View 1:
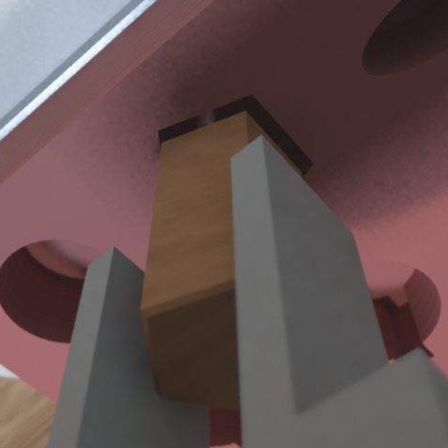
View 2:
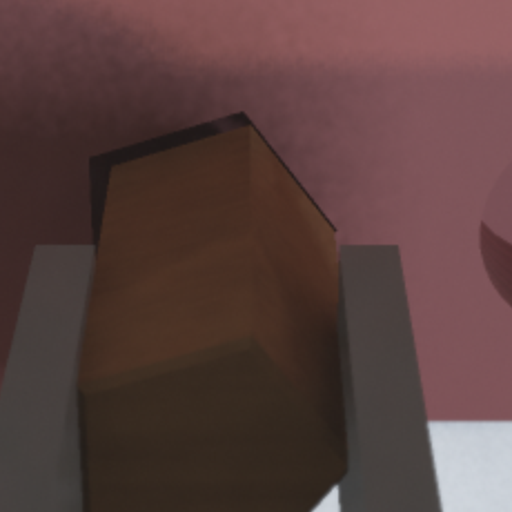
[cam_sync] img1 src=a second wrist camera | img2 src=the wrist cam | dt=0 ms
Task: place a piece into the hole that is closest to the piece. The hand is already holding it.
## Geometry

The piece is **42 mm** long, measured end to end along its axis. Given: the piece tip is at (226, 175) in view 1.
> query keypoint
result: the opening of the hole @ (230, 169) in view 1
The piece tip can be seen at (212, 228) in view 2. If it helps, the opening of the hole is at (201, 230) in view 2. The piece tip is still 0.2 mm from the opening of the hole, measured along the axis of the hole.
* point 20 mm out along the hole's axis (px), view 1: (233, 240)
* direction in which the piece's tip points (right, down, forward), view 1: [-0.01, -0.57, 0.82]
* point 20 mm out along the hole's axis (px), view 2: (196, 330)
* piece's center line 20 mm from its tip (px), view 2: (209, 328)
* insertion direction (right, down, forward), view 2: [0.00, -0.46, 0.89]
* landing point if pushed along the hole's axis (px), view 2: (212, 227)
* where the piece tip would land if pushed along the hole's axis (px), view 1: (226, 174)

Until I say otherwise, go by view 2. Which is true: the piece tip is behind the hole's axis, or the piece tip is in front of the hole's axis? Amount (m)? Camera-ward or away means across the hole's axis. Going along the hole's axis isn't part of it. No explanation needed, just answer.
0.0003 m in front

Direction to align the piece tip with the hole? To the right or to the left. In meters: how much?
0.0011 m left

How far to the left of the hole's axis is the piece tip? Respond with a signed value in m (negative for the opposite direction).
-0.0011

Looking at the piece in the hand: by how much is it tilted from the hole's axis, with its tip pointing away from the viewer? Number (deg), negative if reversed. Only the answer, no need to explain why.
0

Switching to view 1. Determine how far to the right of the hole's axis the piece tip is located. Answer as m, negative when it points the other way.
-0.0007

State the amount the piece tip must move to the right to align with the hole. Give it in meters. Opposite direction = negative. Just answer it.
0.0007
